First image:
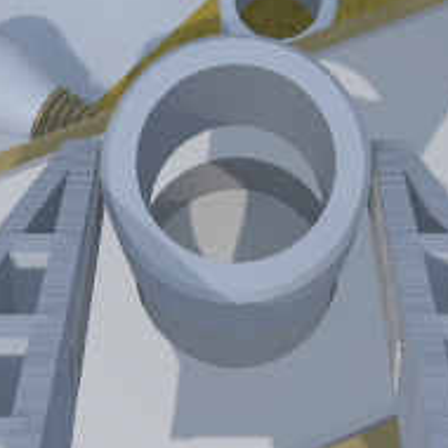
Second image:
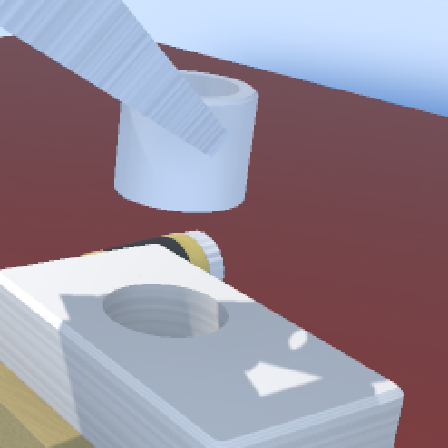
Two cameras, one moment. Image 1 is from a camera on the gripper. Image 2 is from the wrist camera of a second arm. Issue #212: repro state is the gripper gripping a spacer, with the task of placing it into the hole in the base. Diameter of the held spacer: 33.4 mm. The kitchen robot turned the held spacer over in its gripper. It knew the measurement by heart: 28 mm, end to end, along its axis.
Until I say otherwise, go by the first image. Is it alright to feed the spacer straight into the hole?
Yes. It's lined up and straight, so push it straight in.
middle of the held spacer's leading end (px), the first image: x=236, y=210
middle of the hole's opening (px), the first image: x=236, y=258
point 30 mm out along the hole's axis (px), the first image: x=236, y=217
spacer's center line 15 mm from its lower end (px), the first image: x=236, y=184
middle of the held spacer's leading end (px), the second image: x=179, y=190
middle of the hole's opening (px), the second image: x=165, y=309
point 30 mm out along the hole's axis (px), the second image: x=176, y=203
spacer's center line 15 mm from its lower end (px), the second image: x=185, y=133
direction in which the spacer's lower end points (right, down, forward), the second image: [-0.08, 0.92, 0.38]
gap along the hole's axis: 33.8 mm
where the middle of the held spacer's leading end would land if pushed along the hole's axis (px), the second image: x=165, y=309
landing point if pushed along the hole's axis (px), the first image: x=236, y=257
